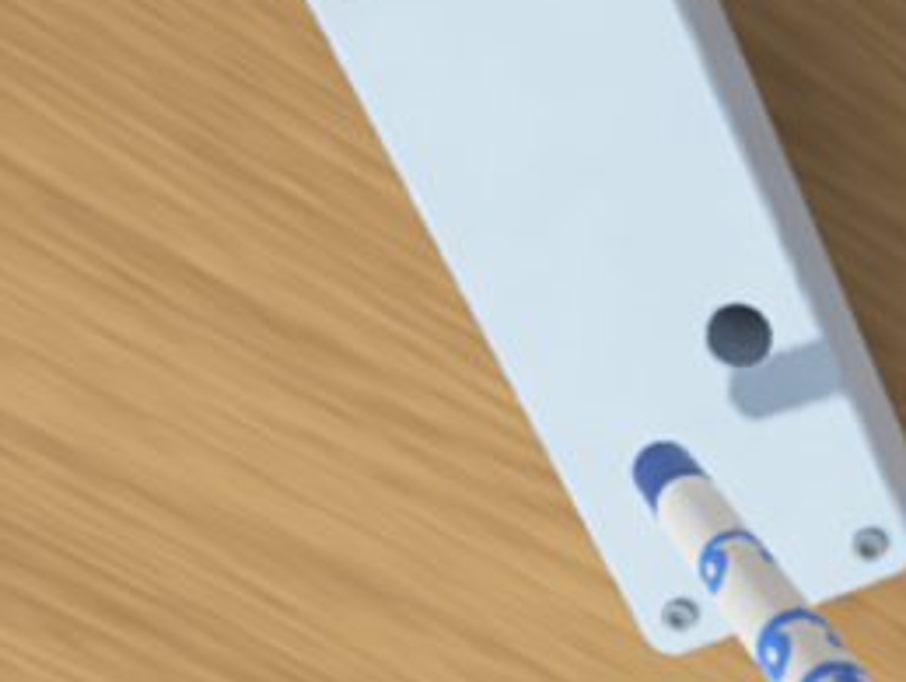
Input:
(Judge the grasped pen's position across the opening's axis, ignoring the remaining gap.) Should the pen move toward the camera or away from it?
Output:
toward
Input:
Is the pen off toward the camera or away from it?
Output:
away
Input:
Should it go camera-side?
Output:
Yes.
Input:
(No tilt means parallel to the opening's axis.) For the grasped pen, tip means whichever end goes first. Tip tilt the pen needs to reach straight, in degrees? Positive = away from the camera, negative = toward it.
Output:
-6°
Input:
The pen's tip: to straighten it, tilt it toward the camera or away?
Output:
Toward, by 6°.
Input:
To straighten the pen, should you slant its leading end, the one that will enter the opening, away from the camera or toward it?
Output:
toward
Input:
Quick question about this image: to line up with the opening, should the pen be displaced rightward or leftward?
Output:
It should be displaced rightward.
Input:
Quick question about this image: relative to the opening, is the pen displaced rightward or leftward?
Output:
It's displaced leftward.
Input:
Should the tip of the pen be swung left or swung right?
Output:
It should be swung right.
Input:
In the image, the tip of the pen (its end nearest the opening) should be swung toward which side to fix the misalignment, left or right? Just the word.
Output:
right
